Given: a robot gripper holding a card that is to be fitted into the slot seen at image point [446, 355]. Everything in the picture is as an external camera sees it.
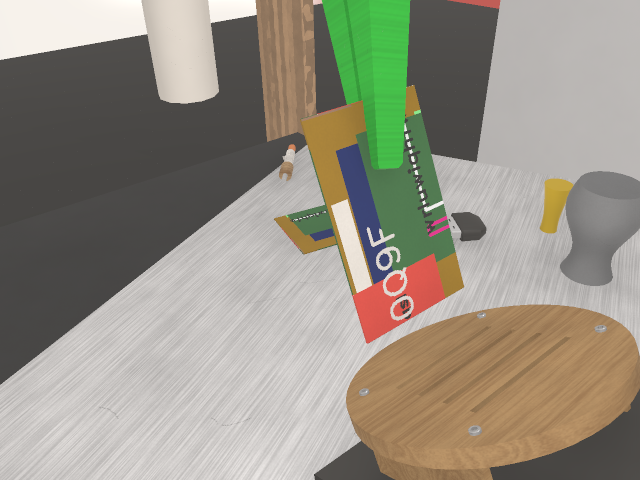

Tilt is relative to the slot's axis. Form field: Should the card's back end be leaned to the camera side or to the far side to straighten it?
The back end should be leaned 3° to the far side.
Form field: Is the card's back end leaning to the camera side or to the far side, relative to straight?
The back end leans 3° to the camera side.
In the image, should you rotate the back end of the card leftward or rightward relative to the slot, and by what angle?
Leftward, 2°
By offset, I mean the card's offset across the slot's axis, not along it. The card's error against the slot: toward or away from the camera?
Toward
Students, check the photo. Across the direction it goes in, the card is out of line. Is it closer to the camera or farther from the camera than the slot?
Closer
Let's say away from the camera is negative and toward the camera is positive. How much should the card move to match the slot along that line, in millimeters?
-3.3 mm
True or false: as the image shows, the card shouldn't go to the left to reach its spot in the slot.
True
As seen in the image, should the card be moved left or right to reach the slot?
Right
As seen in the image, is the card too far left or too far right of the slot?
Too far left
